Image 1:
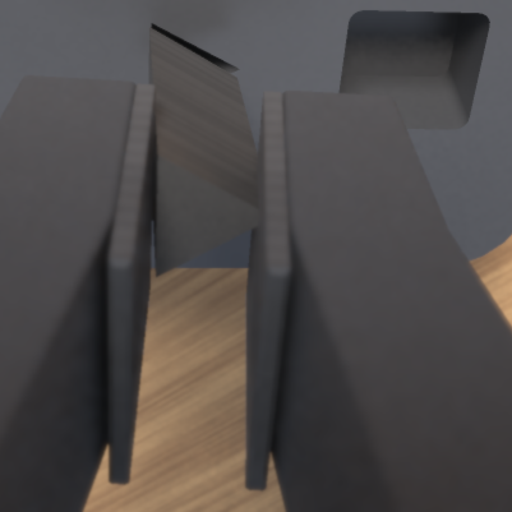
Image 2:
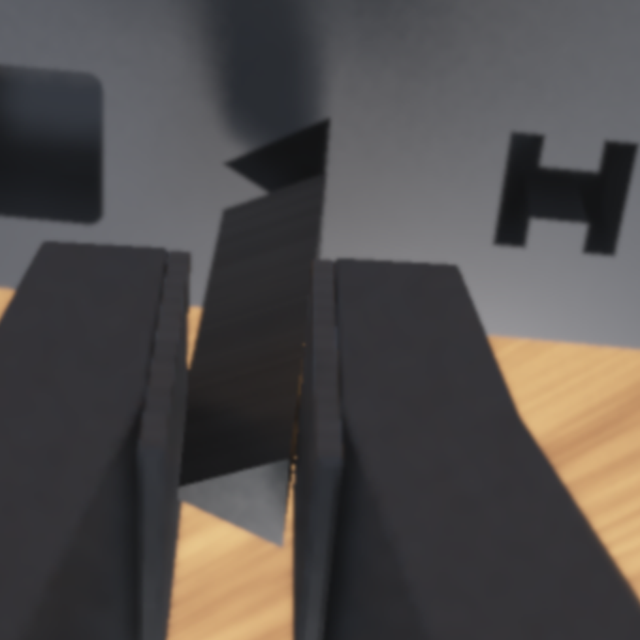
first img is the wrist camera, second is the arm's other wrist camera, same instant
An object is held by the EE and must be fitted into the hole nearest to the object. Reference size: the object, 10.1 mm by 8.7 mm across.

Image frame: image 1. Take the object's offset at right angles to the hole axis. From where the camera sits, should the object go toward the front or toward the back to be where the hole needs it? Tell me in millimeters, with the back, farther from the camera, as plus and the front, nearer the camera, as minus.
+2 mm
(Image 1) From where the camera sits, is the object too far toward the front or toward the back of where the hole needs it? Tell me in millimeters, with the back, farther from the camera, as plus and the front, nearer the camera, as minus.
-2 mm
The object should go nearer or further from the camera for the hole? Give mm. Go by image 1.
Further, 2 mm.
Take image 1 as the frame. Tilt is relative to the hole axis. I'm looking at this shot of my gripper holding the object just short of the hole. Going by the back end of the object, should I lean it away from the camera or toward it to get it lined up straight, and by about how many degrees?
Away from the camera, 14°
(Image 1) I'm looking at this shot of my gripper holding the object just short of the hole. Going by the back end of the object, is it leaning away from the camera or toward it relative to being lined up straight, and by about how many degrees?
Toward the camera, 14°
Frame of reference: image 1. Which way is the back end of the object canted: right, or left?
It's canted right.
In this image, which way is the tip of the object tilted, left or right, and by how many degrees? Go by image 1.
Left, 2 degrees
